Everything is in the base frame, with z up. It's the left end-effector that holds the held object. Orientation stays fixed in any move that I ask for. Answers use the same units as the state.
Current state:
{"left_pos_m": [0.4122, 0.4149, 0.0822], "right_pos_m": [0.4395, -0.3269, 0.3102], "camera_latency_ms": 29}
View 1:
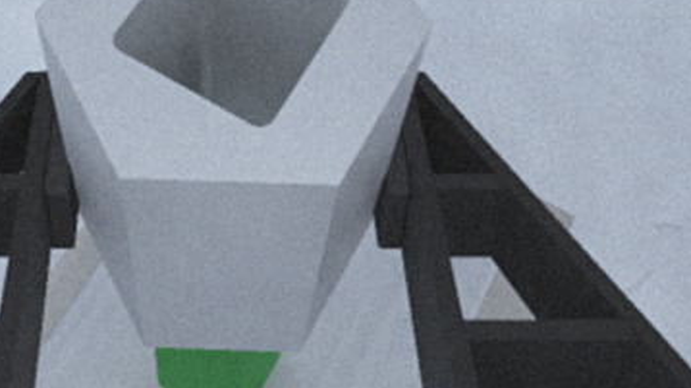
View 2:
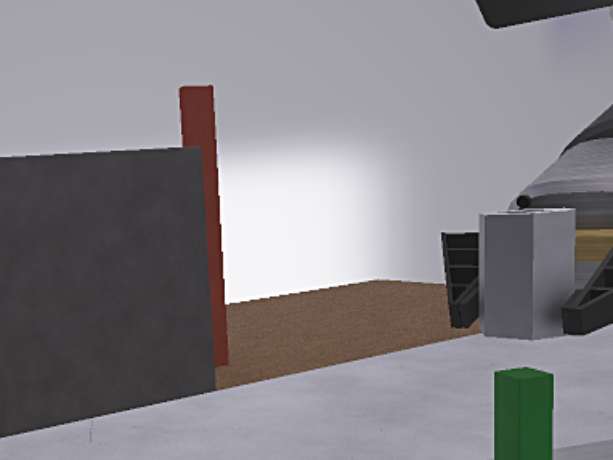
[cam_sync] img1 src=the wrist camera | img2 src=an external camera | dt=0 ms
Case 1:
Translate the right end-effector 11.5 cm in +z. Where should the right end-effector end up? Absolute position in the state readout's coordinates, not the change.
[0.4395, -0.3269, 0.4252]
